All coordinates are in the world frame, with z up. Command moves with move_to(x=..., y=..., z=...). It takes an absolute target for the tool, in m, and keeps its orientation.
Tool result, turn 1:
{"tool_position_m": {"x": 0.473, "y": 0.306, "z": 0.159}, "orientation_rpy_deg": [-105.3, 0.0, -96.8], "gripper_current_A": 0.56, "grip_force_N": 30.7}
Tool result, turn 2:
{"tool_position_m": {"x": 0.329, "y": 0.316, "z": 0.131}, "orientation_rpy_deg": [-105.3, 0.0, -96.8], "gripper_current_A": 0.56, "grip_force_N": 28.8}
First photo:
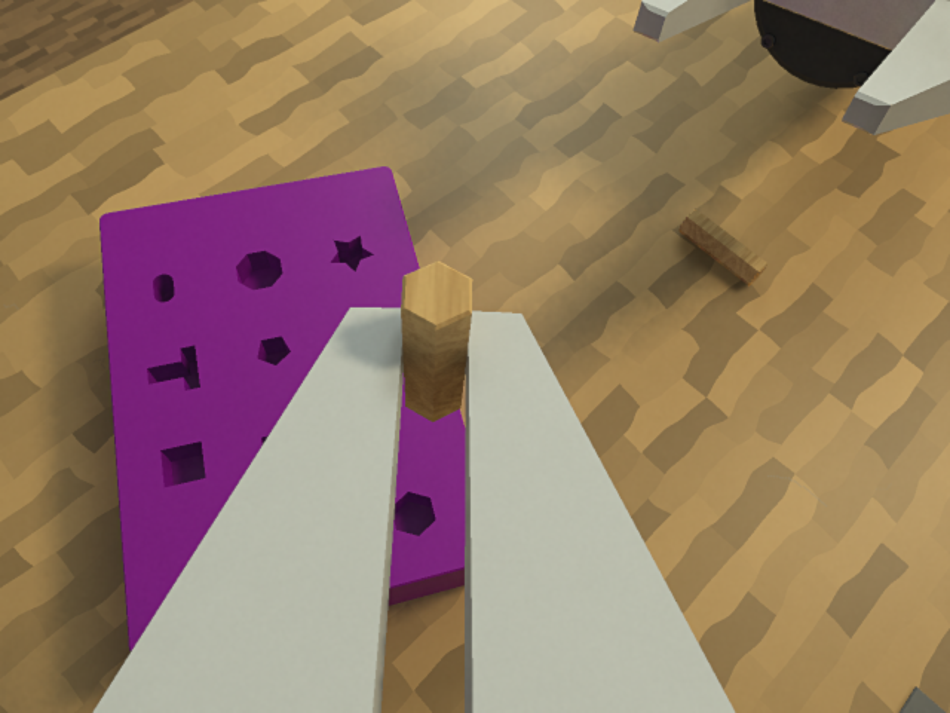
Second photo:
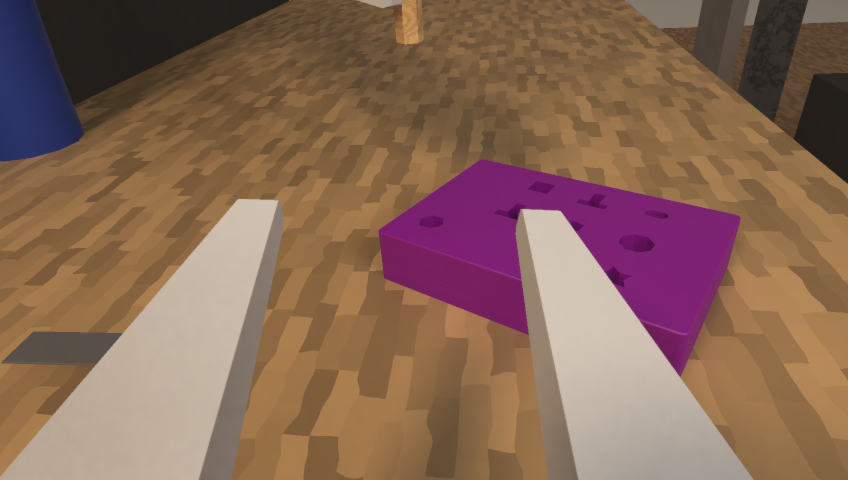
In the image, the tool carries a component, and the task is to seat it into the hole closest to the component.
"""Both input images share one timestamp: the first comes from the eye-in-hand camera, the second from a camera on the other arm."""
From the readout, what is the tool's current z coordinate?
0.131

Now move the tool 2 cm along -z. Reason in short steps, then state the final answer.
Now at {"x": 0.329, "y": 0.316, "z": 0.131}
Move by {"x": 0.000, "y": 0.000, "z": -0.020}
x: 0.329 + 0.000 = 0.329
y: 0.316 + 0.000 = 0.316
z: 0.131 - 0.020 = 0.111
Answer: move_to(x=0.329, y=0.316, z=0.111)
